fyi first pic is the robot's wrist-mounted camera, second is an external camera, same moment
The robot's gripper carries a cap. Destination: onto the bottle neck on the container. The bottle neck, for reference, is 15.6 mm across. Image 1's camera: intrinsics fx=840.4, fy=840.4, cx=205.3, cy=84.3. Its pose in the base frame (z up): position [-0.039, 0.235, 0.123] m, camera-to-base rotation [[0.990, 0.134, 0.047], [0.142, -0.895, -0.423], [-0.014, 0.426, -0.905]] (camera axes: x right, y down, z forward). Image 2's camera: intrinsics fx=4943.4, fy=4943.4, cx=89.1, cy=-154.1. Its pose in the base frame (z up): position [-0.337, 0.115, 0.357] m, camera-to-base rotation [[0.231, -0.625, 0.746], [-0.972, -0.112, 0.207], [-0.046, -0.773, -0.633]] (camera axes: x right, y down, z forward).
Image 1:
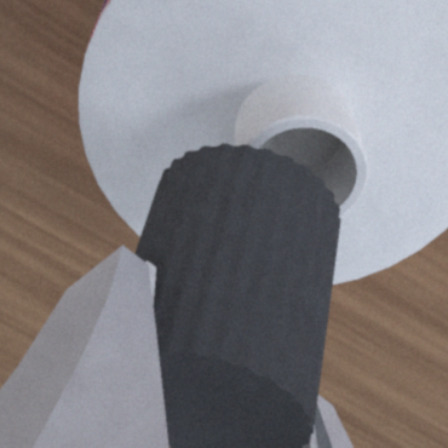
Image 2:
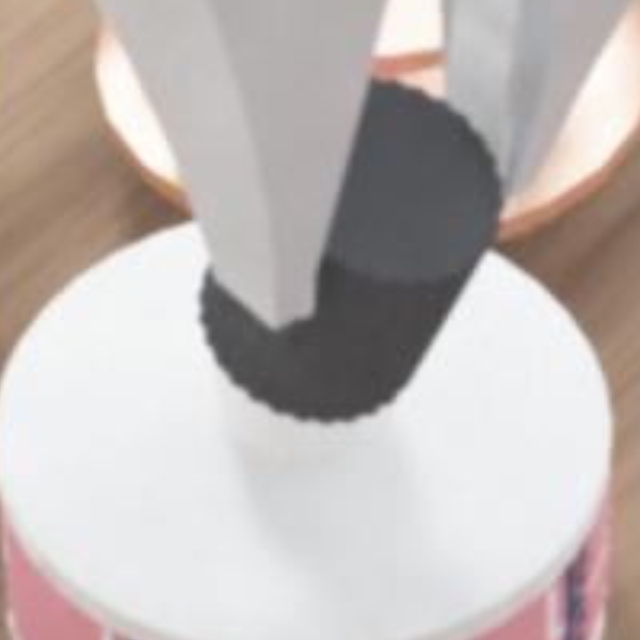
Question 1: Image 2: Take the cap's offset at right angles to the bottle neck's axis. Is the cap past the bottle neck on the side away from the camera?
No
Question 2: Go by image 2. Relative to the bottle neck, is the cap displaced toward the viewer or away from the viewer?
Toward the viewer
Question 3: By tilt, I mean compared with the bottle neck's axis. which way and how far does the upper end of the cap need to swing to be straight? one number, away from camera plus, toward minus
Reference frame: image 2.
+13.6°
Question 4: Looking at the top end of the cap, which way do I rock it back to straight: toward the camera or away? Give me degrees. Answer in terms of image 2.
Away from the camera, 13.6°
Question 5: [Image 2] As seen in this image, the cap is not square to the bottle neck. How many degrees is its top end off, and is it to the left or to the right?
16.9 degrees, to the right
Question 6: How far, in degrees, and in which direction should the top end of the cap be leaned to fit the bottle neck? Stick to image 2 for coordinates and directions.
16.9° to the left
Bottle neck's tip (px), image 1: (302, 175)
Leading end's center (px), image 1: (247, 207)
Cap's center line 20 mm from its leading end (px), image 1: (210, 367)
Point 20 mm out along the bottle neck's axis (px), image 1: (321, 283)
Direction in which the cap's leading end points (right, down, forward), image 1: [0.22, -0.67, 0.71]
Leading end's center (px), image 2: (309, 322)
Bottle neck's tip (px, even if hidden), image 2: (297, 307)
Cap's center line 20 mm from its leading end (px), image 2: (373, 204)
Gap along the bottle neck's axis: 4.7 mm
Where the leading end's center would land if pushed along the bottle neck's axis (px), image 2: (310, 359)
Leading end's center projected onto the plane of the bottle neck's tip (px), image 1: (246, 185)
